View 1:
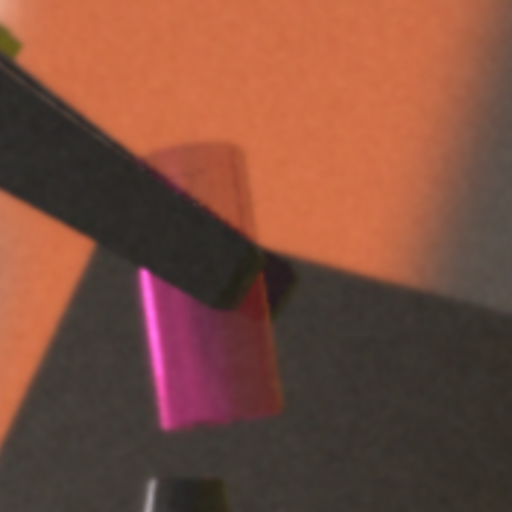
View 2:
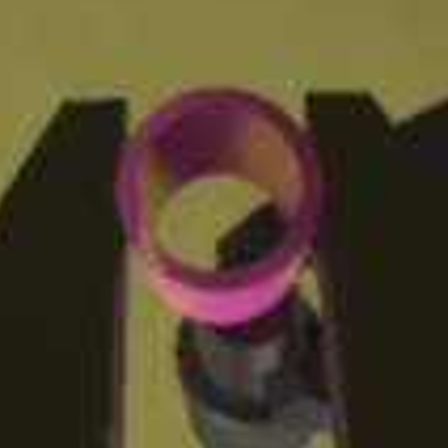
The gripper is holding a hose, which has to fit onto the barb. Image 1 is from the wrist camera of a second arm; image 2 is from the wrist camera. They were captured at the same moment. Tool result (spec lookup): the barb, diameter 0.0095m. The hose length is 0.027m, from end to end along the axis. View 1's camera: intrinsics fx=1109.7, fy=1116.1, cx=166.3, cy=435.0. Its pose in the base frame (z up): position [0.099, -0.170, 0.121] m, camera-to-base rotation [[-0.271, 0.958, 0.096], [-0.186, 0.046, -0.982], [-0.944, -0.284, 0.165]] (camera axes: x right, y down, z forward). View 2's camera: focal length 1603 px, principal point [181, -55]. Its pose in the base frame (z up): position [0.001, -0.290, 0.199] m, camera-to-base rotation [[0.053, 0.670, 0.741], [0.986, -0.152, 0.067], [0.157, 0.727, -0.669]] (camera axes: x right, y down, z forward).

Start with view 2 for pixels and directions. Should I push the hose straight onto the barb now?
No. Swing the hose's back end 7° up in the image, pivoting on its leading end. Move the hose 1.9 mm right and 3.5 mm down in the image. Then push it straight on.
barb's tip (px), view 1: [186, 478]
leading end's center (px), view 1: [223, 421]
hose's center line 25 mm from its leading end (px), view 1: [188, 180]
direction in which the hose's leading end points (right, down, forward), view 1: [0.14, 0.99, -0.03]
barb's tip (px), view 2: [248, 300]
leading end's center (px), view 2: [221, 240]
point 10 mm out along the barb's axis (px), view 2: [246, 273]
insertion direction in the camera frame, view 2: [0.05, 0.40, 0.91]
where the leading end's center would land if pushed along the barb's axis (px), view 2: [222, 257]
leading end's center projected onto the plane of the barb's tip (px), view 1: [224, 477]
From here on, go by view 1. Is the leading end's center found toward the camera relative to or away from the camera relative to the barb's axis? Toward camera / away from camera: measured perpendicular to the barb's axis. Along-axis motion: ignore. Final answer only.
away
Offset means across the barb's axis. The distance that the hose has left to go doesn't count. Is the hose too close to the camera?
No.
